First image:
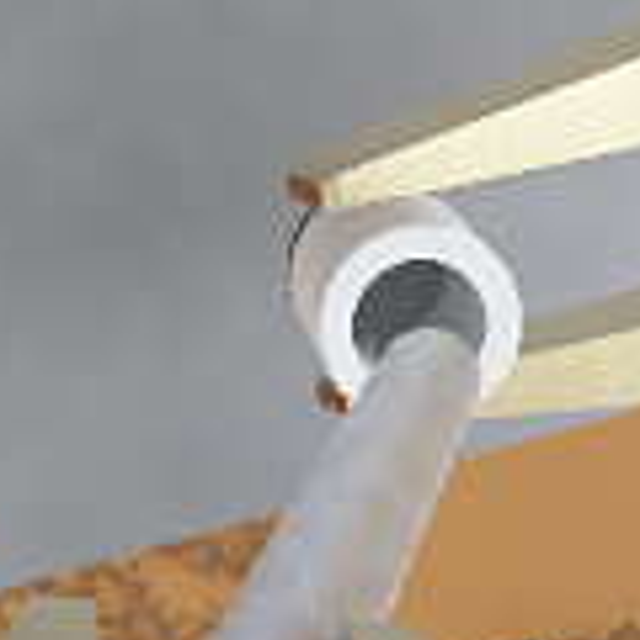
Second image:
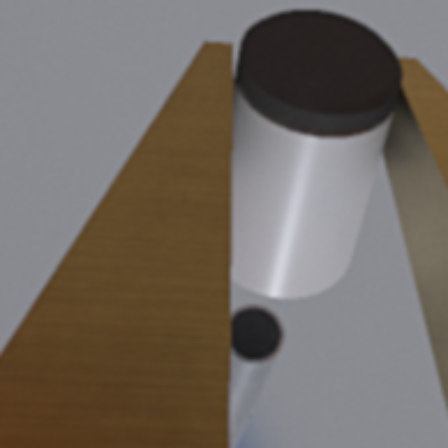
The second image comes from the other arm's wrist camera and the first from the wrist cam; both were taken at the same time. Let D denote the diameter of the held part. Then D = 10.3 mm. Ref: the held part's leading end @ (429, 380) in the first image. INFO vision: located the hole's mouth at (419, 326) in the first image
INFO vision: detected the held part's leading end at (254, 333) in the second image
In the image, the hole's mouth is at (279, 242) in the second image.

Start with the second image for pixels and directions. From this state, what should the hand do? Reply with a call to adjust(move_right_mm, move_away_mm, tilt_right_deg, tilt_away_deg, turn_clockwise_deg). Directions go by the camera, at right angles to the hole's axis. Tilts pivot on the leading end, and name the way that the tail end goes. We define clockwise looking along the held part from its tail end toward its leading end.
adjust(0.7, -2.5, 4, -14, 0)
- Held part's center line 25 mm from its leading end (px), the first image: (395, 445)
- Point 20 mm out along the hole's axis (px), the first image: (448, 367)
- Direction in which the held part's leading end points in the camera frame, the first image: [0.15, -0.33, 0.93]
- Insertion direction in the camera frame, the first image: [-0.11, -0.32, 0.94]
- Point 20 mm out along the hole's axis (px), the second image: (260, 327)
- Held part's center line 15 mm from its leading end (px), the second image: (240, 367)
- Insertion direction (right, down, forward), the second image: [0.20, -0.79, -0.58]
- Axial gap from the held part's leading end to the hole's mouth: 25 mm
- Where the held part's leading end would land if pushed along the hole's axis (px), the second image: (278, 229)
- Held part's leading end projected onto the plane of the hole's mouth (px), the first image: (395, 328)
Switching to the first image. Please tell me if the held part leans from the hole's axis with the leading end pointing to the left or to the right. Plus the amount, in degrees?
Right, 15°
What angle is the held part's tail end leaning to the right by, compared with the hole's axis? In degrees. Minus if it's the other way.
-15
